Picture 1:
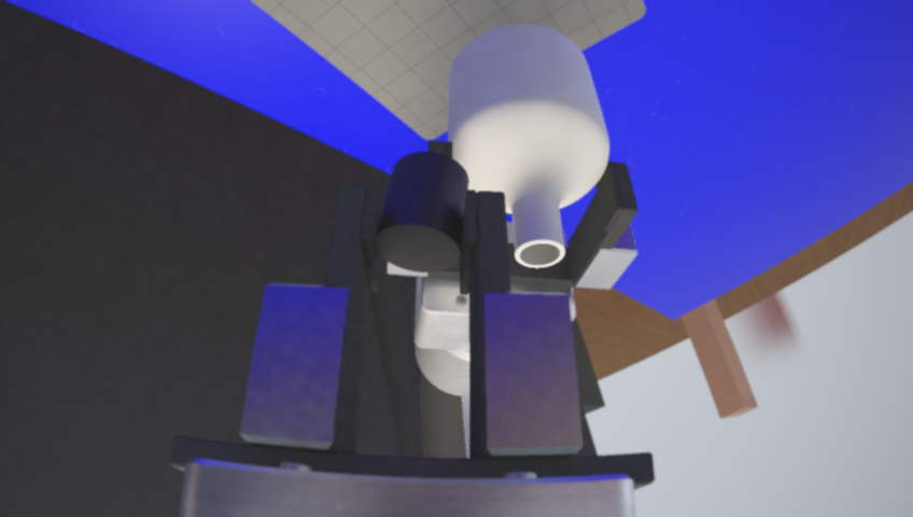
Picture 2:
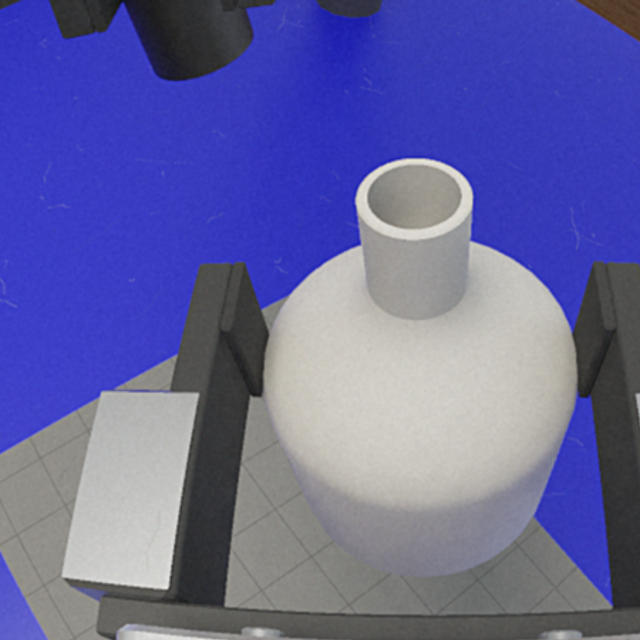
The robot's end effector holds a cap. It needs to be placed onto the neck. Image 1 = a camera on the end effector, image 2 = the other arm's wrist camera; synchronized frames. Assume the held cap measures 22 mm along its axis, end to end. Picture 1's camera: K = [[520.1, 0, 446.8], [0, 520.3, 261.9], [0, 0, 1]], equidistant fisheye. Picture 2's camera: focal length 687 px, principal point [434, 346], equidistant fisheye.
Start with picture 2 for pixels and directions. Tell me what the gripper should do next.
Swing the cap's back end 6° right, pivoting on its leading end. Shift the cap 29 mm right and 45 mm toward the camera. Then guide it straight on.
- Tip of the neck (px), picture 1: [540, 254]
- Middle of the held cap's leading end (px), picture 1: [430, 177]
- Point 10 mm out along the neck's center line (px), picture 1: [542, 281]
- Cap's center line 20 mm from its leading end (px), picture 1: [418, 243]
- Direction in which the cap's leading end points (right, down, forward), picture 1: [0.12, -0.84, 0.53]
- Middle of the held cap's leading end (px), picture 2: [203, 50]
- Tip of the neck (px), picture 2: [414, 195]
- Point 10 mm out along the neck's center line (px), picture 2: [412, 140]
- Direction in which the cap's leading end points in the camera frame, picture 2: [0.11, 0.54, 0.84]
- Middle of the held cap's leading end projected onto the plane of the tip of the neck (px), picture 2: [207, 67]
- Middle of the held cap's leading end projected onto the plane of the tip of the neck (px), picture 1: [431, 166]
